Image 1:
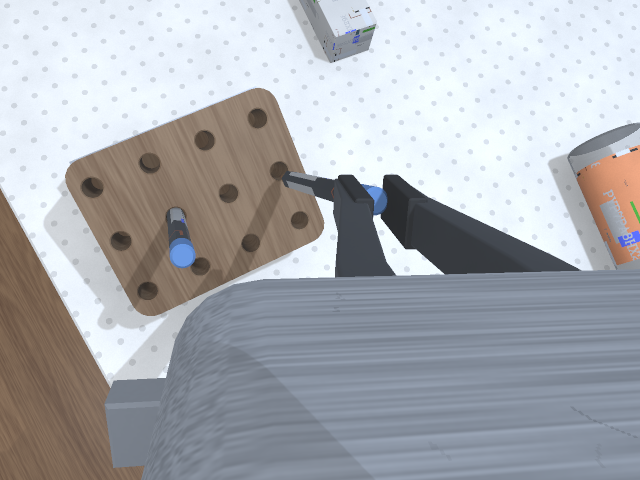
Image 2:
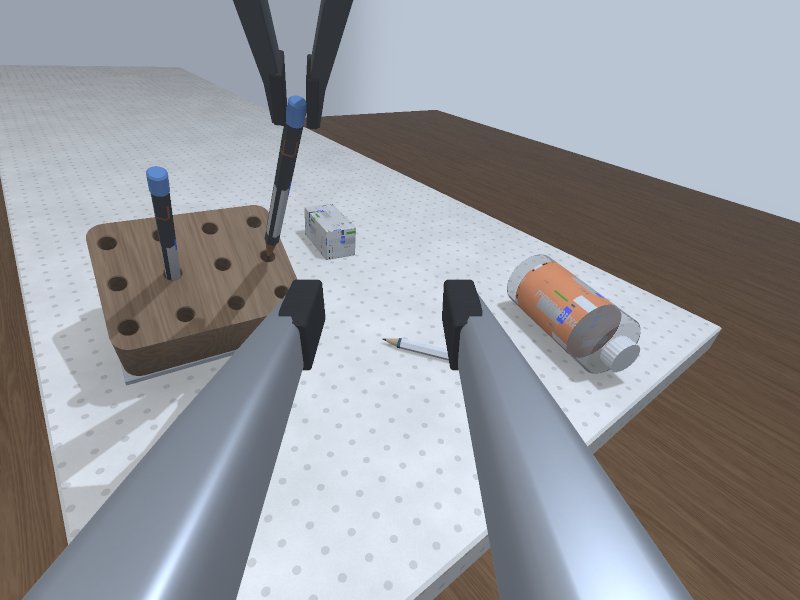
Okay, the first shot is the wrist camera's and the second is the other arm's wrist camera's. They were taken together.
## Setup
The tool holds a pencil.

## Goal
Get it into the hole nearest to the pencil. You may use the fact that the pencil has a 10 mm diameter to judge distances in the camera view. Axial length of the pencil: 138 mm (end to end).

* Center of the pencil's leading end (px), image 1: [280, 176]
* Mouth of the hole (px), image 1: [279, 171]
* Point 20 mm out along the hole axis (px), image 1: [287, 174]
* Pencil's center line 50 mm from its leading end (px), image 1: [303, 182]
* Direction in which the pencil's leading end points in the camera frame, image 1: [-0.30, -0.17, 0.94]
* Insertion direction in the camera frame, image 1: [-0.28, -0.20, 0.94]
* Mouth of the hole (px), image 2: [267, 255]
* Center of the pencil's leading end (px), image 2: [268, 259]
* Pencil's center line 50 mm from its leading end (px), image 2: [276, 215]
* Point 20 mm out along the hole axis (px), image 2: [270, 239]
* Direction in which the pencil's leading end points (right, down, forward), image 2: [-0.35, 0.50, 0.79]
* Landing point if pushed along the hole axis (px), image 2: [268, 259]
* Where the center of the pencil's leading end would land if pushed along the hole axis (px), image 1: [280, 176]
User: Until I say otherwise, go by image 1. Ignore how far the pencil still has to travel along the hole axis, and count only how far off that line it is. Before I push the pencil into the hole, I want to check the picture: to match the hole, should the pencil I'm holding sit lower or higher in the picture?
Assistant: higher
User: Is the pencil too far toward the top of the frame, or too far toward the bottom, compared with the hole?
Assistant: Too far toward the bottom
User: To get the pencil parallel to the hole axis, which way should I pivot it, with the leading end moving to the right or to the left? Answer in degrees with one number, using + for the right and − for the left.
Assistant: 1
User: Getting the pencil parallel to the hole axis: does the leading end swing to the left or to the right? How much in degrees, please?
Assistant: Right, 1 deg
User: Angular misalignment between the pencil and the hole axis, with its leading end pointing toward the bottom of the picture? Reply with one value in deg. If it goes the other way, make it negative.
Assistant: 2
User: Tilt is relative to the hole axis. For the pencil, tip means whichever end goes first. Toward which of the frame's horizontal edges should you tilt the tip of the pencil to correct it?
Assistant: Toward the top edge
